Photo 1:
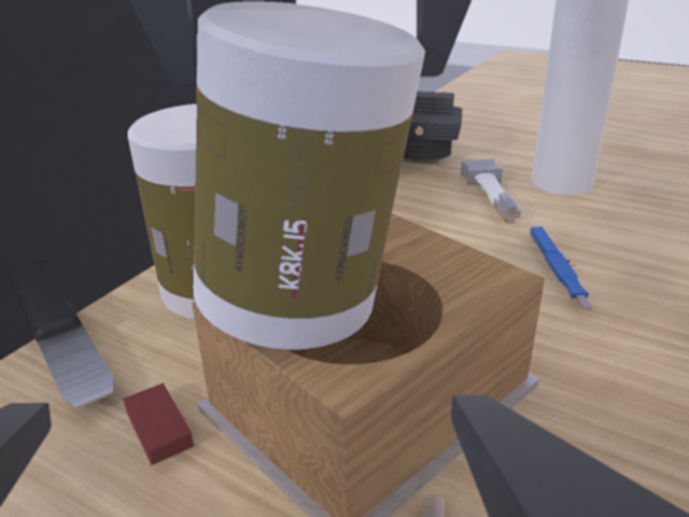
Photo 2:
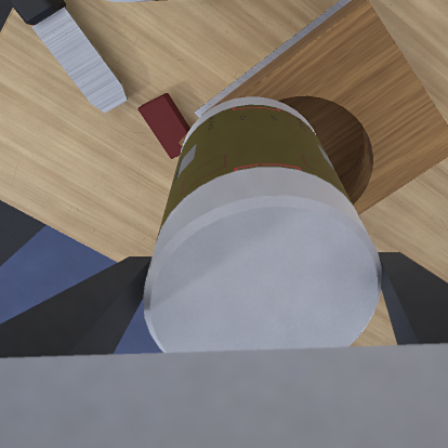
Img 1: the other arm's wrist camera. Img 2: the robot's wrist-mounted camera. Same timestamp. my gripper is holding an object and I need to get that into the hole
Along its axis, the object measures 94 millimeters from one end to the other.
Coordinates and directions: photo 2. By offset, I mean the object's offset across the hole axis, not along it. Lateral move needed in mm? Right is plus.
24.3 mm
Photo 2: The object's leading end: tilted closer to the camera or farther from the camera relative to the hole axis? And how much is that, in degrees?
Closer, 1°
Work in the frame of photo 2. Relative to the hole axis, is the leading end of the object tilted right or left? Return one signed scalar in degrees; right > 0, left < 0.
-9
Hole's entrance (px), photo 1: (351, 305)
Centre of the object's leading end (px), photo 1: (284, 294)
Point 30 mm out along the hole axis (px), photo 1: (350, 233)
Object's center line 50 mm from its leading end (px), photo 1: (298, 168)
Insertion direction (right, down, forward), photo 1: [0.02, 0.86, 0.51]
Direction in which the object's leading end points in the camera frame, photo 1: [-0.14, 0.84, 0.52]
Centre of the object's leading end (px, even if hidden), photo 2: (253, 162)
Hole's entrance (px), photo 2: (304, 163)
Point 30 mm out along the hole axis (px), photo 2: (304, 190)
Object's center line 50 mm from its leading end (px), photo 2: (260, 218)
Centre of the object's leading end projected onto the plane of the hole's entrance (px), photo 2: (254, 158)
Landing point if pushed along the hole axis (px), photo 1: (285, 306)
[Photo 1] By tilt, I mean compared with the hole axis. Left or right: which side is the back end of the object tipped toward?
Right
